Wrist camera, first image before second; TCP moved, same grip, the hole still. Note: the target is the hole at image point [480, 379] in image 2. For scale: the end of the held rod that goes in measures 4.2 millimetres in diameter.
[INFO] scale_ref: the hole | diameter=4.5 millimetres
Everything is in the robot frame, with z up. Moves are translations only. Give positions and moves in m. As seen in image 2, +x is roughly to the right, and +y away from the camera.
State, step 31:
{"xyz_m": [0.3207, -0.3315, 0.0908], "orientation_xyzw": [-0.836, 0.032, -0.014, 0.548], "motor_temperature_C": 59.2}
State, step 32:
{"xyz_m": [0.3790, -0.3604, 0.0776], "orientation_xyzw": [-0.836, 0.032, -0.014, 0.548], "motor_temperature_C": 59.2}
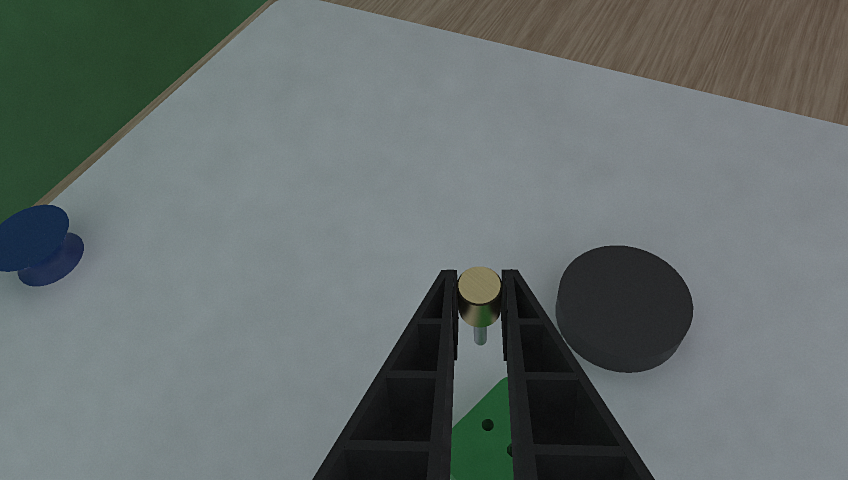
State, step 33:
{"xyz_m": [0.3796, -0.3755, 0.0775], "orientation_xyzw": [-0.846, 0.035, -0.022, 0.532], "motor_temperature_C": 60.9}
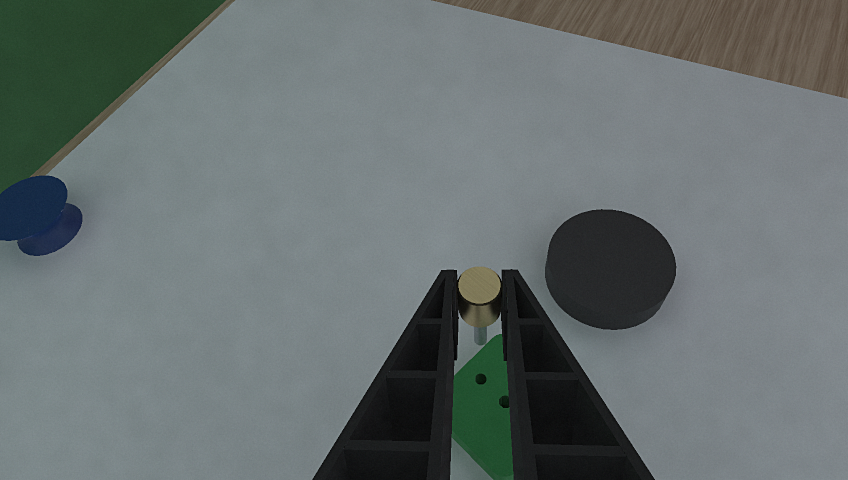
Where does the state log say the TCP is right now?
[0.3796, -0.3755, 0.0775]
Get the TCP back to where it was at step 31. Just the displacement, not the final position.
[-0.0589, 0.0440, 0.0133]
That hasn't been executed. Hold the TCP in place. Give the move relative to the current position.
[0.0000, 0.0000, 0.0000]
